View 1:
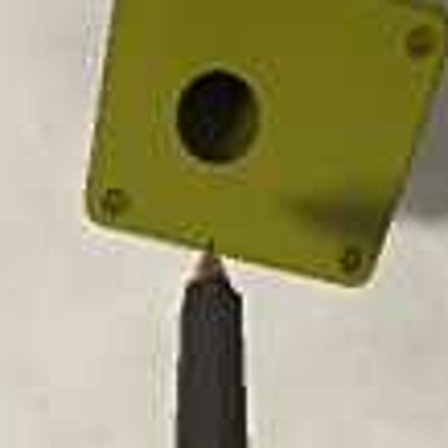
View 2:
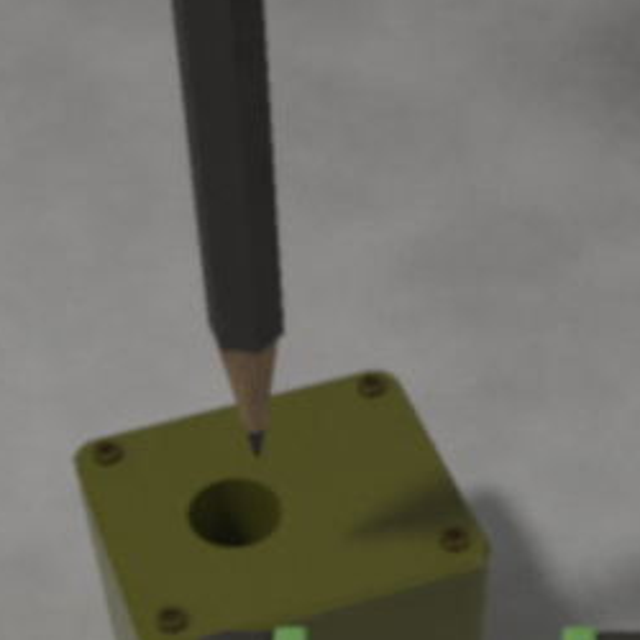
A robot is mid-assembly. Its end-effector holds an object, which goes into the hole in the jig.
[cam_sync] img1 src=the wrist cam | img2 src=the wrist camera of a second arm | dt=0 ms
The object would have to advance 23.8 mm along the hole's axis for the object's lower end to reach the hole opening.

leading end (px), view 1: (210, 244)
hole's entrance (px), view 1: (218, 119)
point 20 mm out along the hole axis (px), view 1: (218, 159)
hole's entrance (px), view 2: (234, 512)
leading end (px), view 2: (257, 454)
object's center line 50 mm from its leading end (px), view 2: (230, 143)
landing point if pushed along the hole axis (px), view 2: (267, 564)
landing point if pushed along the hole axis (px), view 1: (210, 192)

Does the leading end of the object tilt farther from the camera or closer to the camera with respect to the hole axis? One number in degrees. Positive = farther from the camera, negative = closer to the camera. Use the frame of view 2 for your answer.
0

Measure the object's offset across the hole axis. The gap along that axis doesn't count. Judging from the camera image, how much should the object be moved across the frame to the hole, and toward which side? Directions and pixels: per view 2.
4.3 mm toward the left

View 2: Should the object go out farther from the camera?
Yes

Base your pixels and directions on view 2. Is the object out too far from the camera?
No
